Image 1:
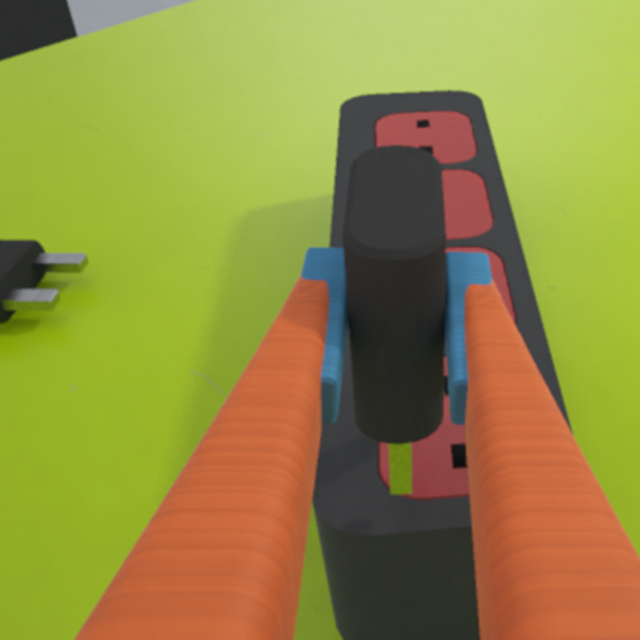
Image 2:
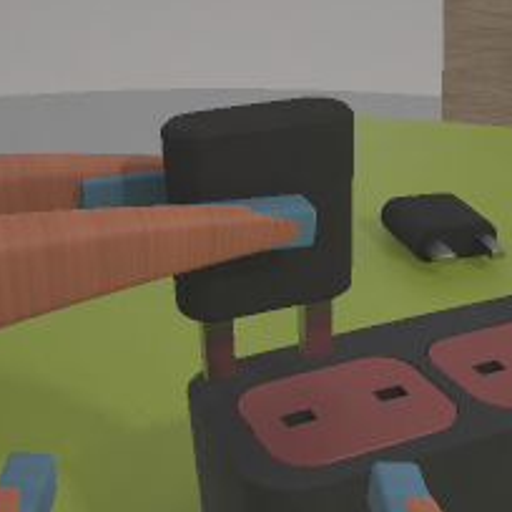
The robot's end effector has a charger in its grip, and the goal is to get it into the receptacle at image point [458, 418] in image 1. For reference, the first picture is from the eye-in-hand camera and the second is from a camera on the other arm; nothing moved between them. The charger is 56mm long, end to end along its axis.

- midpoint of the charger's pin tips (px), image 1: (401, 441)
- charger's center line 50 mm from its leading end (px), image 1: (396, 223)
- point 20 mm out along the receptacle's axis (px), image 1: (455, 347)
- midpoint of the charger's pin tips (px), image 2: (268, 365)
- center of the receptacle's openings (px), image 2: (345, 405)
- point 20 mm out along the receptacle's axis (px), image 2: (344, 321)
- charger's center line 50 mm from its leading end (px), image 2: (259, 142)
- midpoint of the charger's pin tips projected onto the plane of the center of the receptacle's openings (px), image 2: (269, 393)
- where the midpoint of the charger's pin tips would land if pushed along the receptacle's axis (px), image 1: (404, 466)
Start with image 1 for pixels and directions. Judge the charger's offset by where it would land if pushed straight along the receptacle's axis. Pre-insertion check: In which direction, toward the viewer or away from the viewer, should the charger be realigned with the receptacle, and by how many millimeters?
Away from the viewer, 12.7 mm
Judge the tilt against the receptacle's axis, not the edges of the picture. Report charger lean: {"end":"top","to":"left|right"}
{"end":"top","to":"right"}
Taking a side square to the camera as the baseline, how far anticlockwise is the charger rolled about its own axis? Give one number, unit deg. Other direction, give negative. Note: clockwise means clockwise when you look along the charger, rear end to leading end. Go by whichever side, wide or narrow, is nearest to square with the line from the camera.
-2
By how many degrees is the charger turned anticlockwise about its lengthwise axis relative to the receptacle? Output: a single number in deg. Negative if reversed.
-2
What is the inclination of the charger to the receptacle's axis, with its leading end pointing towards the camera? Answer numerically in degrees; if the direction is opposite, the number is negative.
0
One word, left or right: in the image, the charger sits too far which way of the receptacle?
left
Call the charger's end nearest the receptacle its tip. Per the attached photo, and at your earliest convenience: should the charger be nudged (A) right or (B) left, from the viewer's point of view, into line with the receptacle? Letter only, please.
A
